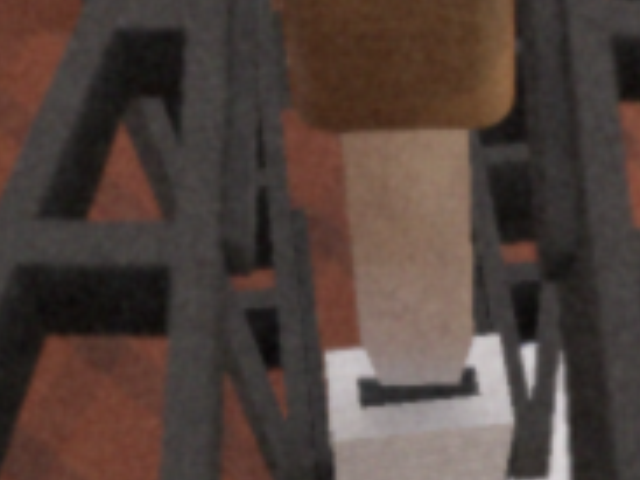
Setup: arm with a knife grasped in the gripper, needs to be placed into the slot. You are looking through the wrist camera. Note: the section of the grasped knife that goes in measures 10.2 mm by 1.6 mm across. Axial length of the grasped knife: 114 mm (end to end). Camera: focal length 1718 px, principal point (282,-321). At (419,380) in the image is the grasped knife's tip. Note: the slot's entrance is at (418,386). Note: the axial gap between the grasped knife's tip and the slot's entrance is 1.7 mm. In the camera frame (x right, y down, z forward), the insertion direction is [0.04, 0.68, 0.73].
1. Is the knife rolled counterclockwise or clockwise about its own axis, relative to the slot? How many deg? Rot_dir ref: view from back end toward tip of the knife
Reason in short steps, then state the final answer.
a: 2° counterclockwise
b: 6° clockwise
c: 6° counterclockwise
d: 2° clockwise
Across its tip, its midline runs from (380,381) to (458,379)
Matched to the slot, that would run from (380,385) to (458,376)
So it's rolled about 6° clockwise
Final answer: b
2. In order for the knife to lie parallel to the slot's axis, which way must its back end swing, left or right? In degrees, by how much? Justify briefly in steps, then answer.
Tip at (419,380)
50 mm back along its center line: (398,29)
If it were straight, that would be at (433,120)
The difference has a component of 40.3 px left
At about 13.45 px/mm, that's 40.3 / 13.45 = 3.0 mm
Its back end leans asin(3.0 / 50) = 3° that way, so its tip points right
Final answer: right, 3°
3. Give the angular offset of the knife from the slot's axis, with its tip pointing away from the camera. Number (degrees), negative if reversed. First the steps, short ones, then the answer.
If it were straight, the knife would be seen about 21° from end-on
It's seen about 30° from end-on
Its back end leans 30 - 21 = 9° away from the camera, so its tip points toward the camera
Final answer: -9
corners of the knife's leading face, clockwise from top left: (380,377), (458,375), (458,383), (380,385)
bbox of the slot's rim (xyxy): [356, 365, 480, 408]
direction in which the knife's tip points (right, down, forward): [0.08, 0.79, 0.61]
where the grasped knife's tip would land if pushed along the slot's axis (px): (419,387)
